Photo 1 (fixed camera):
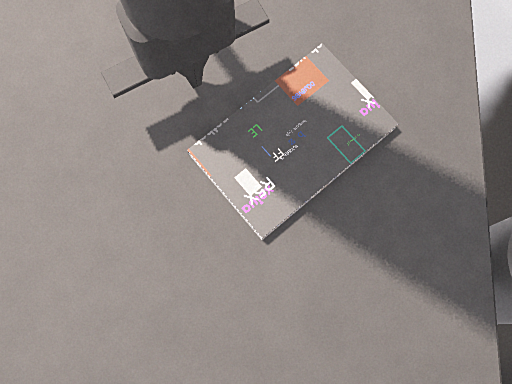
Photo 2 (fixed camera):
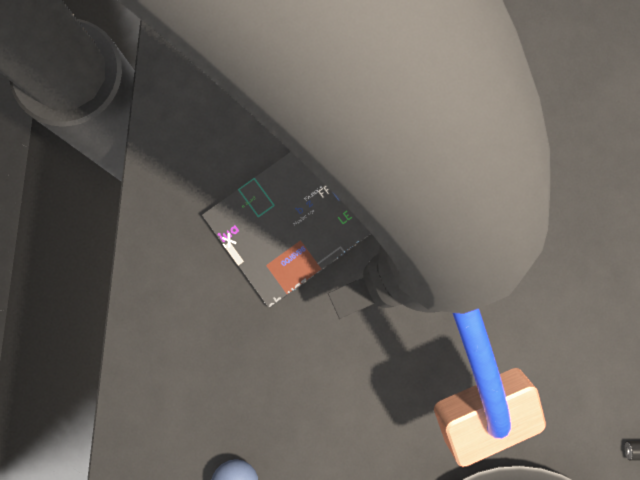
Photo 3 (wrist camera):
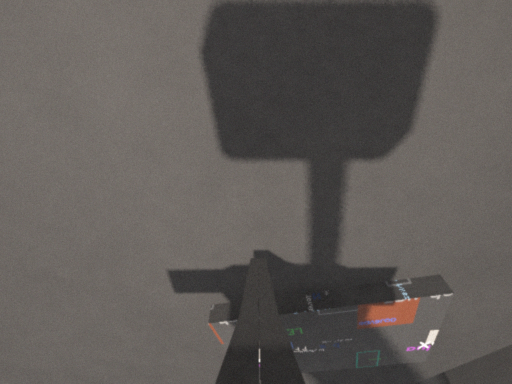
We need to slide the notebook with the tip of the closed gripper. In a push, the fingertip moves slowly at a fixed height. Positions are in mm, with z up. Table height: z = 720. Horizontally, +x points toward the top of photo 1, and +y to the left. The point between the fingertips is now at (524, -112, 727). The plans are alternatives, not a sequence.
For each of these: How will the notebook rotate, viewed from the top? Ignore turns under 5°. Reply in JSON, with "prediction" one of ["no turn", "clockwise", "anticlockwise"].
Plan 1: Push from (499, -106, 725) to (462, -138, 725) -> {"prediction": "anticlockwise"}
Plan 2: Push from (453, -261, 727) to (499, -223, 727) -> {"prediction": "anticlockwise"}
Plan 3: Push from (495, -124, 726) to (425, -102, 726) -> {"prediction": "anticlockwise"}
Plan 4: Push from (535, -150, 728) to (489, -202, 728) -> {"prediction": "clockwise"}
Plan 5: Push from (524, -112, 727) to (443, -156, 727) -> {"prediction": "anticlockwise"}
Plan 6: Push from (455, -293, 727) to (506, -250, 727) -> {"prediction": "anticlockwise"}
